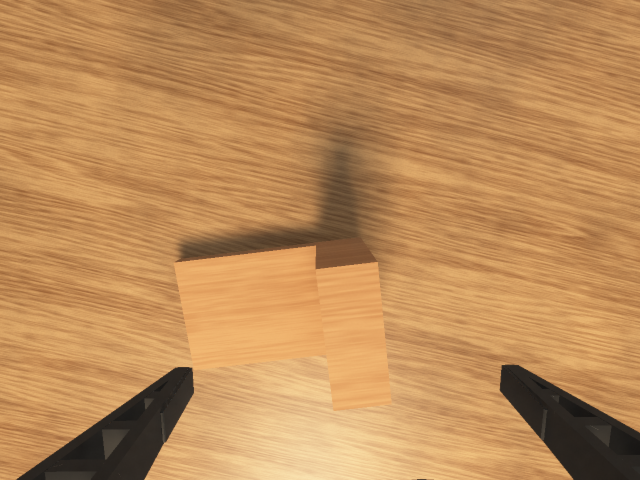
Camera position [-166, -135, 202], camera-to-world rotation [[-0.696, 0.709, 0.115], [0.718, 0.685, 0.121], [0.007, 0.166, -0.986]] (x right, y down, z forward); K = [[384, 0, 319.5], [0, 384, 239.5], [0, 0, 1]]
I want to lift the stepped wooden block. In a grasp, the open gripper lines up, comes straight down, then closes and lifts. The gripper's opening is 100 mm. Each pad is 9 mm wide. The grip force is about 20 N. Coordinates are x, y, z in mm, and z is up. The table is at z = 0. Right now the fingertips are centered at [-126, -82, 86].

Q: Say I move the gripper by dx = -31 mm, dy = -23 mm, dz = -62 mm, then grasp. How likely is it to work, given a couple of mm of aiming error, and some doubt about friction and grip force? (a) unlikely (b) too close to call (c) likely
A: a
